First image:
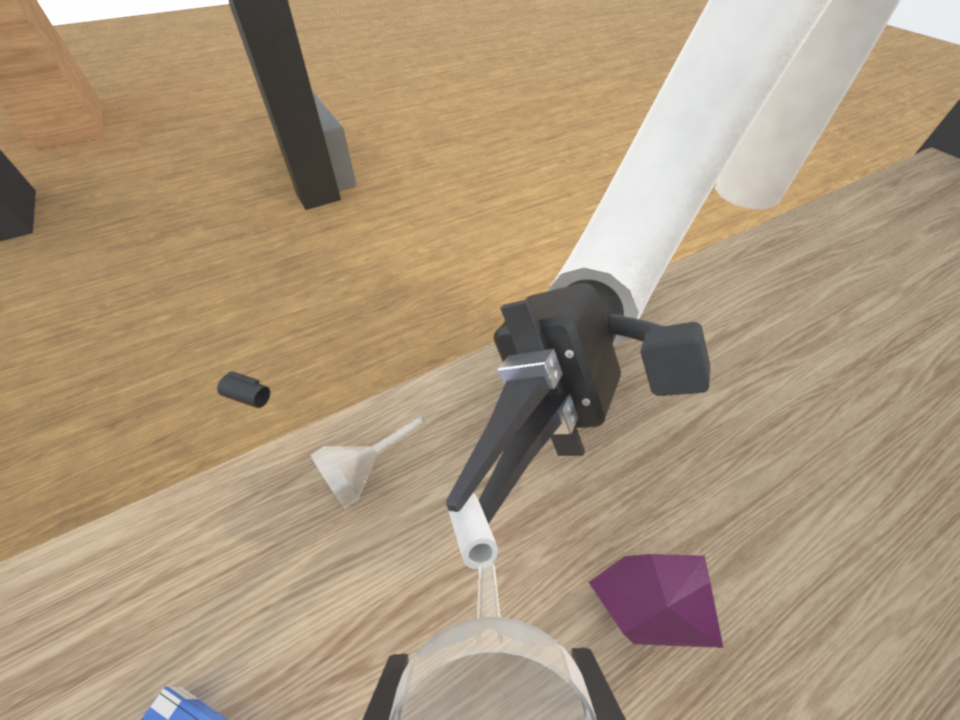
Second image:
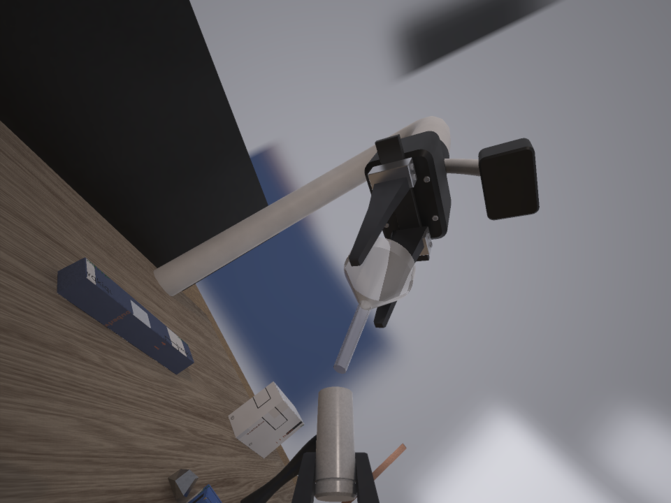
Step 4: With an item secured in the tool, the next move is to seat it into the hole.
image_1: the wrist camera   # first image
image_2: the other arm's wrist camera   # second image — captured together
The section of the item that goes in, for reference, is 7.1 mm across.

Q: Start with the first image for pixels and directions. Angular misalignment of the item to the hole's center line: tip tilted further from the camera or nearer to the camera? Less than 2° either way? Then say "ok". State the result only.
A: Further

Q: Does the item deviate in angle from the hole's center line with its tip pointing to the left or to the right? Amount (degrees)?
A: Right, 8°

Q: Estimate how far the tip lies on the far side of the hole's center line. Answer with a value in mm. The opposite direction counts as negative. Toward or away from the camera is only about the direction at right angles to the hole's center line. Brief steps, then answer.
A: The first image: tip at [487, 568], hole at [480, 553]
The second image: tip at [339, 369], hole at [335, 393]
Let g be the gap along the axis, d the offset away from the first image's camera, and s the offset to the right in the first image
s ≈ 0.4 mm
In the first image it looks 5.4 mm out along the axis: 0.67 g + 0.74 d = 5.4
In the second image it looks 9.4 mm out along the axis: 0.93 g - 0.04 d + 0.37 s = 9.4
Solving: g = 9.9 mm, d = -1.6 mm
So: -1.6

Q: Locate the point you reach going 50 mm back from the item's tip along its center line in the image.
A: [490, 666]

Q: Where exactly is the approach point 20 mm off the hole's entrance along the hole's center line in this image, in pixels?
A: [494, 594]

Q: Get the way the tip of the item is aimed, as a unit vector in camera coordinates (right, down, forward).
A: [0.00, 0.01, 1.00]

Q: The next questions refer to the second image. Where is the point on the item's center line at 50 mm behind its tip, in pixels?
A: [370, 292]

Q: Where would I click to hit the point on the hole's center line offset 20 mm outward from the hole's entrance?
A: [335, 348]

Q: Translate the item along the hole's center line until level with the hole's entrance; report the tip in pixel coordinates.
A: [339, 393]

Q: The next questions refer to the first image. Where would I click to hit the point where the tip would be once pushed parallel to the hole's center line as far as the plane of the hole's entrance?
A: [480, 549]
